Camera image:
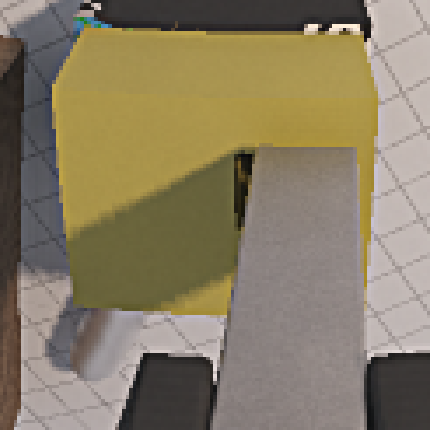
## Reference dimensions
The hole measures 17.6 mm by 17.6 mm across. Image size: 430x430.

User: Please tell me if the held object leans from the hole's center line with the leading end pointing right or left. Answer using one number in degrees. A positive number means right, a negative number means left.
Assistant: 4
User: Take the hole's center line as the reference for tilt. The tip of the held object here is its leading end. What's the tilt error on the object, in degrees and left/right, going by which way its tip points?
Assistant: 4° right
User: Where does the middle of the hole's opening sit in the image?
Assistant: (284, 193)
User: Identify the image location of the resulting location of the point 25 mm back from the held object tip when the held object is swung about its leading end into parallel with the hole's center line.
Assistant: (312, 270)
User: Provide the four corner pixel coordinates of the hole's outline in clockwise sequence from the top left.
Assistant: (234, 152), (335, 152), (331, 230), (235, 229)
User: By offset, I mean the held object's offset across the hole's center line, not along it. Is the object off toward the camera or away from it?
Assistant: toward
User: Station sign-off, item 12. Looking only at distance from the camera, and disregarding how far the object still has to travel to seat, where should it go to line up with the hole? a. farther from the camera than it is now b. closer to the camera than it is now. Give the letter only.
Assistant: a
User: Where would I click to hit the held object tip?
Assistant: (305, 184)
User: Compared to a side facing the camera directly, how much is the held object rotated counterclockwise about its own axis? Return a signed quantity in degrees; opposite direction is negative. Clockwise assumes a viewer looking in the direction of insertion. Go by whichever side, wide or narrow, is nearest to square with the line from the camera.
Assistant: 2
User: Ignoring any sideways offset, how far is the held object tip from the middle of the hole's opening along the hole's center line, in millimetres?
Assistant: 3.2 mm
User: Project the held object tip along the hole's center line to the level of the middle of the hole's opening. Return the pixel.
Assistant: (304, 175)
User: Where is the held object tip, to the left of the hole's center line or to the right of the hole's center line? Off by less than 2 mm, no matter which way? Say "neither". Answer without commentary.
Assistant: right
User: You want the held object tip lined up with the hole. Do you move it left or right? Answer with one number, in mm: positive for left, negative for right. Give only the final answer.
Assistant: 3.8
